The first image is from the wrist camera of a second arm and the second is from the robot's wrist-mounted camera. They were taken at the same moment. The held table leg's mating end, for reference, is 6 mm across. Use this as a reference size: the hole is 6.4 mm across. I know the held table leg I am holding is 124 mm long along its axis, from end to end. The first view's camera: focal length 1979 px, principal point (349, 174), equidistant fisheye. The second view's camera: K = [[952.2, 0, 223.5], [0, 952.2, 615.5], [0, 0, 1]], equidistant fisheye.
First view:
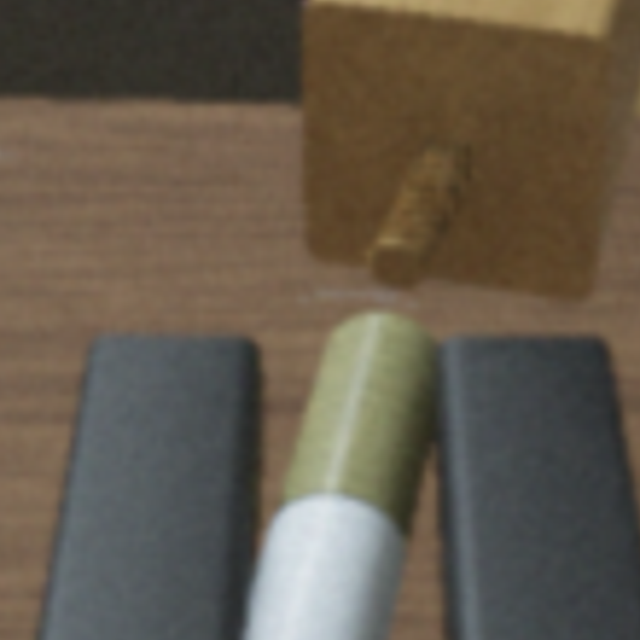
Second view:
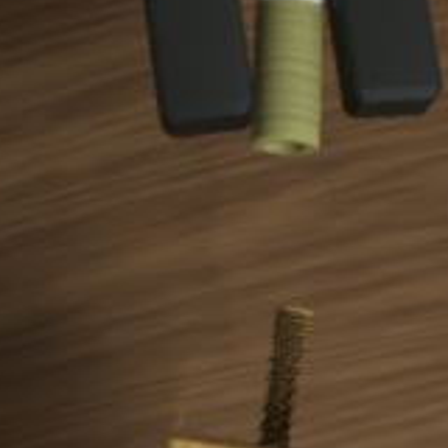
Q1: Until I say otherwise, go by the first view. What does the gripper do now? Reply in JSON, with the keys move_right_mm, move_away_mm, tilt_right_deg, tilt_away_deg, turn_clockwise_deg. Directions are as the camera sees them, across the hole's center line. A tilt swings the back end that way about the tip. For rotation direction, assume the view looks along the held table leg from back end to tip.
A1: {"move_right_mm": 1.4, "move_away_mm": -7.1, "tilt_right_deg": -6, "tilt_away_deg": 1, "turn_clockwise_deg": 0}
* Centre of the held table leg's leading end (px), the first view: (395, 267)
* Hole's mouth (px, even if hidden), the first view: (387, 361)
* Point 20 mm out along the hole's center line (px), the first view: (420, 233)
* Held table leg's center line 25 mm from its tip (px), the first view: (457, 139)
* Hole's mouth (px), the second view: (284, 147)
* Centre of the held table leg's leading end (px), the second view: (294, 309)
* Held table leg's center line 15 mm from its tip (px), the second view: (279, 404)
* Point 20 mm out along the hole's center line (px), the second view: (279, 277)
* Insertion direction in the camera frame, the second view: [0.04, -0.97, -0.23]
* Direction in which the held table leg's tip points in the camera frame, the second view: [0.15, -0.96, -0.23]
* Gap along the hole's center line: 24.1 mm
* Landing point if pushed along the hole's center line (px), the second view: (300, 159)
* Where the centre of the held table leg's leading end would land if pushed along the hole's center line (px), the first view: (353, 422)
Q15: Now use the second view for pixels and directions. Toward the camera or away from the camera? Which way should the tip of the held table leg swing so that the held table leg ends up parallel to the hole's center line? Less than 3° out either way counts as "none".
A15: none
